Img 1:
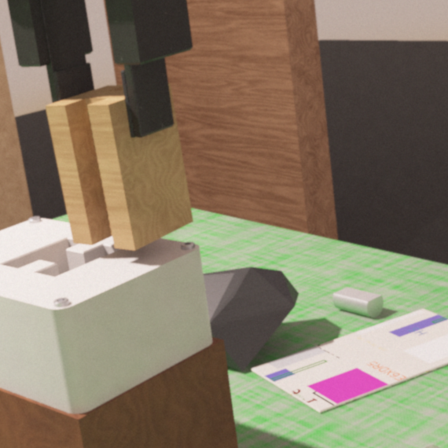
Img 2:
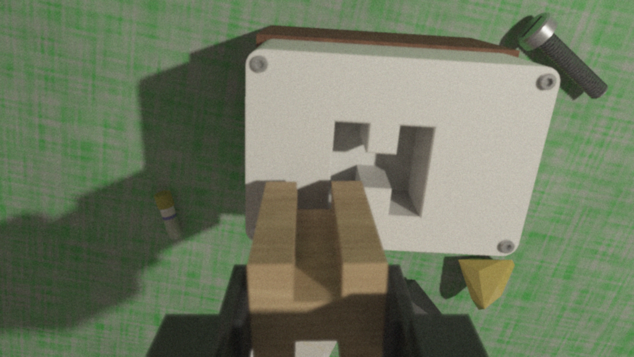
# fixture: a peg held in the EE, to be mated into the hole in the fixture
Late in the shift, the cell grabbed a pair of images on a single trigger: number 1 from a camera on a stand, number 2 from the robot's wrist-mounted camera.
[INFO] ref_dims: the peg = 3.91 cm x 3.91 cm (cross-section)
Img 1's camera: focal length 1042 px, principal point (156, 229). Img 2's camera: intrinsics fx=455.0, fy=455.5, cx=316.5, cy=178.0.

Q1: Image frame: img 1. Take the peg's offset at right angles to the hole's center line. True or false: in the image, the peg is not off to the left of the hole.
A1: True

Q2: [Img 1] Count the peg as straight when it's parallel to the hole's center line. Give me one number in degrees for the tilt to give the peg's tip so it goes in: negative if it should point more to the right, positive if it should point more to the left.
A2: +2°

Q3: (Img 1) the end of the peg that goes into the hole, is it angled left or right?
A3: right

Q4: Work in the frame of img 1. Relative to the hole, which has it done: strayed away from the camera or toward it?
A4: toward
